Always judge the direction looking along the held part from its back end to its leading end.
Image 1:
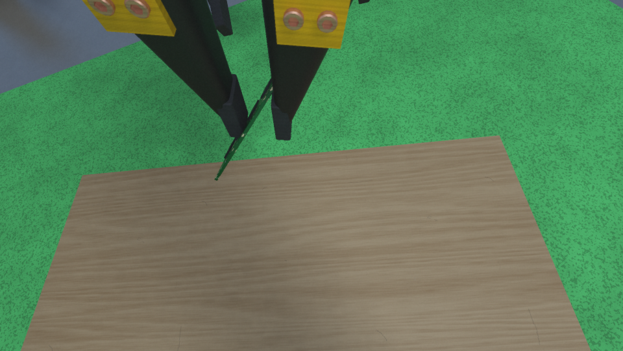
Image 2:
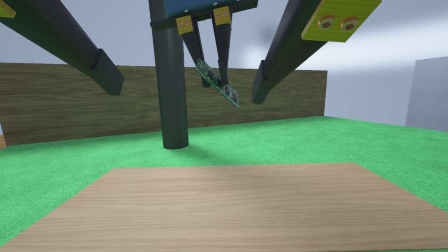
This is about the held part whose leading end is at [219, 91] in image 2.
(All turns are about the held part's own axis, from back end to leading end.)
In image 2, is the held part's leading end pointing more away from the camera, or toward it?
Toward
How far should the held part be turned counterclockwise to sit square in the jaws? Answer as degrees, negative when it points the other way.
+32
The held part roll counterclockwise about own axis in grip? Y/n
No
